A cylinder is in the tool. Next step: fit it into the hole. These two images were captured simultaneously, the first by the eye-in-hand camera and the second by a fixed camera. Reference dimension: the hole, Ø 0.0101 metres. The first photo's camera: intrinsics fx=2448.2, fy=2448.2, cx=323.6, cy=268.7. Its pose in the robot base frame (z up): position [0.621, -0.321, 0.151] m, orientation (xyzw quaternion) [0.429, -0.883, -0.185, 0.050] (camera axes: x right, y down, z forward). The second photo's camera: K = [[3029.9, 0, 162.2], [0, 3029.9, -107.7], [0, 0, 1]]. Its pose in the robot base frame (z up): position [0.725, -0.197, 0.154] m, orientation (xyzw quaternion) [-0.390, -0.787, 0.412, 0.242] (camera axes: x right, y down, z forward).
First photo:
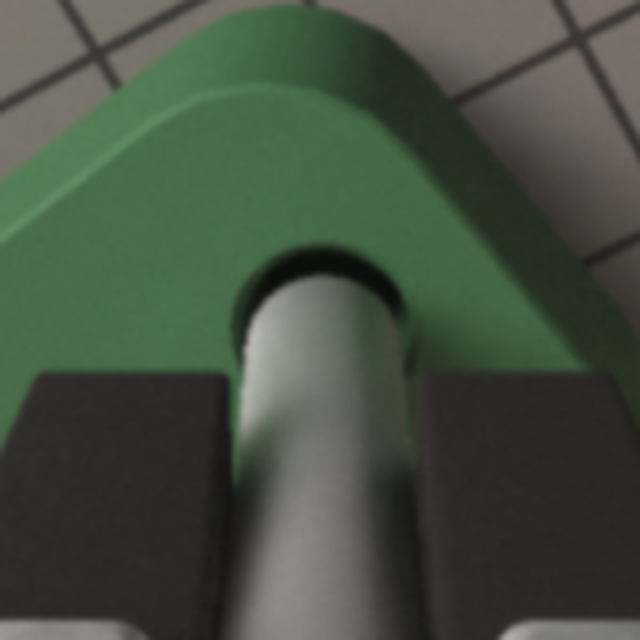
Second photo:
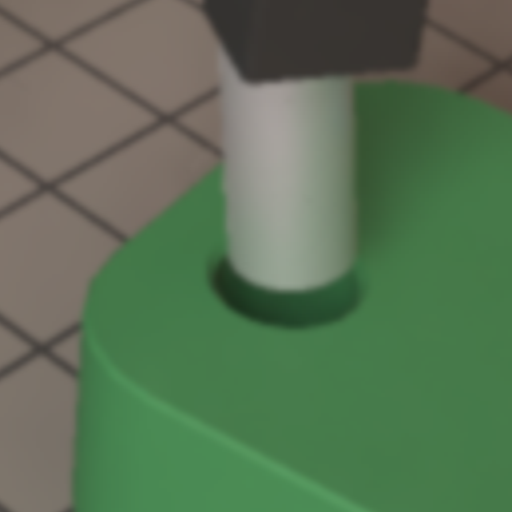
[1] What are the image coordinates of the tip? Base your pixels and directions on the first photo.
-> (324, 350)
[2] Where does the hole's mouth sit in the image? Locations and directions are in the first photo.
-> (326, 332)
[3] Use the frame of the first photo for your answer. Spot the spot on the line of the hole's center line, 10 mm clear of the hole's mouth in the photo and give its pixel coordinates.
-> (313, 403)
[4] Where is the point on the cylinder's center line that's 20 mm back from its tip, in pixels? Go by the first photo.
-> (324, 472)
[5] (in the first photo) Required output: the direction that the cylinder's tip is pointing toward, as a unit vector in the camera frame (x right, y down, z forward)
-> [0.00, -0.28, 0.96]
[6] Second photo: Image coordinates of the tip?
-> (292, 249)
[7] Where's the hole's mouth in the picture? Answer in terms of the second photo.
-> (287, 274)
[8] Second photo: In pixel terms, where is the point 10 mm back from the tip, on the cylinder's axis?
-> (288, 131)
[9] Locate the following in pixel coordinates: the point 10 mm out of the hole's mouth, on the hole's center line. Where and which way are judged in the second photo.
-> (299, 161)
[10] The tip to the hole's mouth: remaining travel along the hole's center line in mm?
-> 2 mm
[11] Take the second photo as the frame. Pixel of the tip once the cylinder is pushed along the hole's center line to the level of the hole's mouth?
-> (290, 273)
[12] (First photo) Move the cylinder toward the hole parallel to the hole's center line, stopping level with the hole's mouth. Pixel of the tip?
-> (326, 335)
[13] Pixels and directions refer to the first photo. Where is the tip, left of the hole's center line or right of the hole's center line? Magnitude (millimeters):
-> 0 mm
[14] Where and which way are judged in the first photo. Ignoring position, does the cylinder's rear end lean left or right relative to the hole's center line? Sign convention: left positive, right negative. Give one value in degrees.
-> -3
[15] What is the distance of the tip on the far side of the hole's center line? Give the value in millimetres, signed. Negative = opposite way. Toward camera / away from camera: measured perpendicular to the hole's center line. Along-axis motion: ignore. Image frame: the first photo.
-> 0
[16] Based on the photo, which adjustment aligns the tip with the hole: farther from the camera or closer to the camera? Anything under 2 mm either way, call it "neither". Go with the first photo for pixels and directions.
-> neither
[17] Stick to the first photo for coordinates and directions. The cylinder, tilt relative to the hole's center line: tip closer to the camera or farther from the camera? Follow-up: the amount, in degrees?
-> 6° farther
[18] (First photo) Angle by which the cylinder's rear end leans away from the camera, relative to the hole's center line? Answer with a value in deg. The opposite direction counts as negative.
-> -6
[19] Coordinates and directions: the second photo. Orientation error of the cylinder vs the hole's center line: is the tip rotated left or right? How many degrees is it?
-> 7° right
